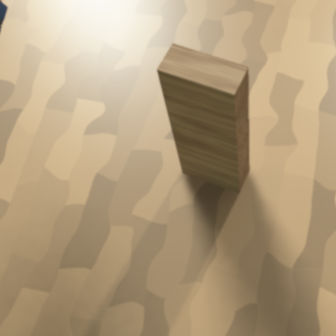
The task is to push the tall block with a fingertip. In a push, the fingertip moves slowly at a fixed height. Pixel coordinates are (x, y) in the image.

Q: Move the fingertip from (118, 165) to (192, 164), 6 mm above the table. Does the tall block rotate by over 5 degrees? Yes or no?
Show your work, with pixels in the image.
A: In the image, it goes mostly right.
The center of mass is at (210, 127). Projected to the push's height, it's at (215, 166).
The push's line passes through the center of mass.
Pushing right, through the center of mass, slides it with almost no turn.
Answer: No
